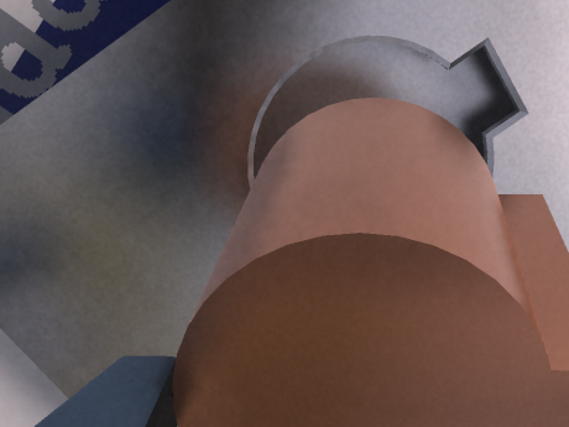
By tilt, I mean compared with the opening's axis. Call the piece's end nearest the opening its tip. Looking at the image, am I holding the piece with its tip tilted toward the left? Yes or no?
No
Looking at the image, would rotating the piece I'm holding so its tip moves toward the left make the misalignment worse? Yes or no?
No
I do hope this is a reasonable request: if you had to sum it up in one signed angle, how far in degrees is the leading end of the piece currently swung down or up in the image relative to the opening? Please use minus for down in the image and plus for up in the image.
+6°
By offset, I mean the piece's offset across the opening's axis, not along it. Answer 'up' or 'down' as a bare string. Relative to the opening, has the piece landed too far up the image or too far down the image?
down
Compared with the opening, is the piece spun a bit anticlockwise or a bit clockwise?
clockwise
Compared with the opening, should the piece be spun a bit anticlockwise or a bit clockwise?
anticlockwise
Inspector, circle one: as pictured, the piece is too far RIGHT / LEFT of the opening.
Left
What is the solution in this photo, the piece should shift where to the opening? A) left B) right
B
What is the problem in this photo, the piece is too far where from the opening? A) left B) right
A
